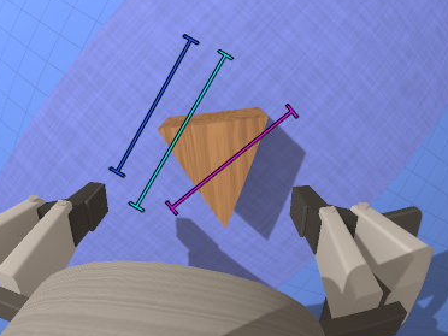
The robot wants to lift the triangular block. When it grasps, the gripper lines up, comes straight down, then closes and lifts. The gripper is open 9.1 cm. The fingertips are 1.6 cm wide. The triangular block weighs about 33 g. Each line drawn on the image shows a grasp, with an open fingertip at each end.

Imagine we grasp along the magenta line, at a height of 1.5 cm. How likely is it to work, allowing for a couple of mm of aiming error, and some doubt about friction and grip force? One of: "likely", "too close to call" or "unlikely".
likely
